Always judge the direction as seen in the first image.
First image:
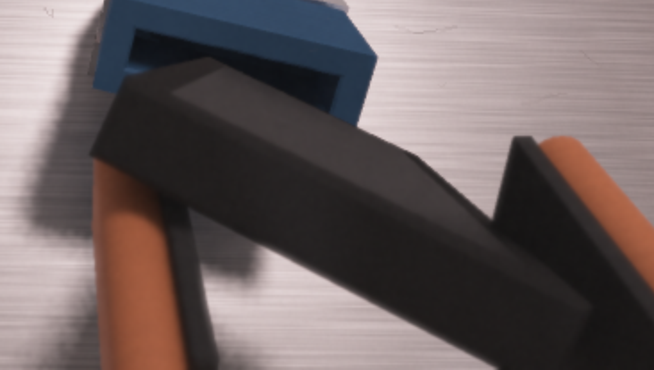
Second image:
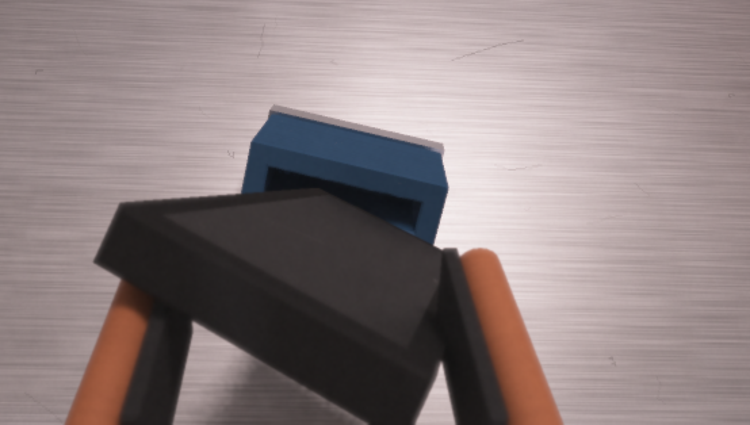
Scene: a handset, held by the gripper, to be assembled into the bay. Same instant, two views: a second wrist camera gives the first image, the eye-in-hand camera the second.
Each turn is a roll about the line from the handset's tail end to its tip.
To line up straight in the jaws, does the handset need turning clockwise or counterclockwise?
Counterclockwise
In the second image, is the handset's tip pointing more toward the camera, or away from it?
Away
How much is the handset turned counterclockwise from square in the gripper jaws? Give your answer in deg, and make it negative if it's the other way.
-25.4
